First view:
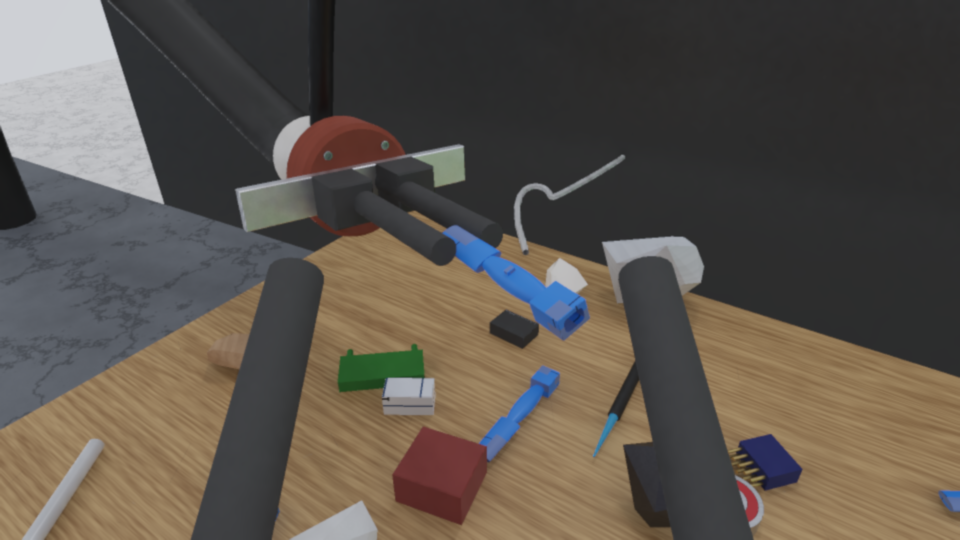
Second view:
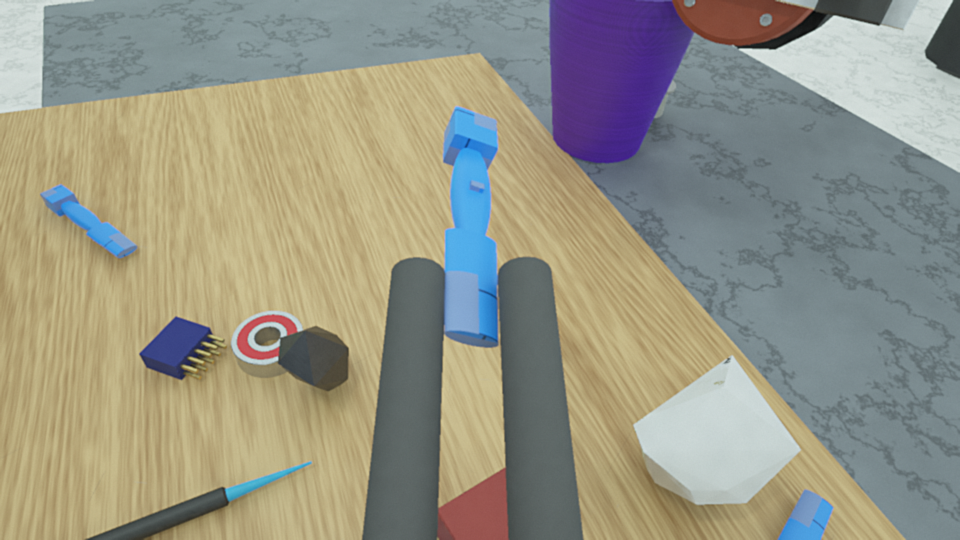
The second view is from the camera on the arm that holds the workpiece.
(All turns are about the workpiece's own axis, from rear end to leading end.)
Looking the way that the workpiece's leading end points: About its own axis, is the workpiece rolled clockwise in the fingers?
Yes

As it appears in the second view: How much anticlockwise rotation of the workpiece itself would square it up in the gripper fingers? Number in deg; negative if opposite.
22

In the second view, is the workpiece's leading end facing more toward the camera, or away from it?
Away
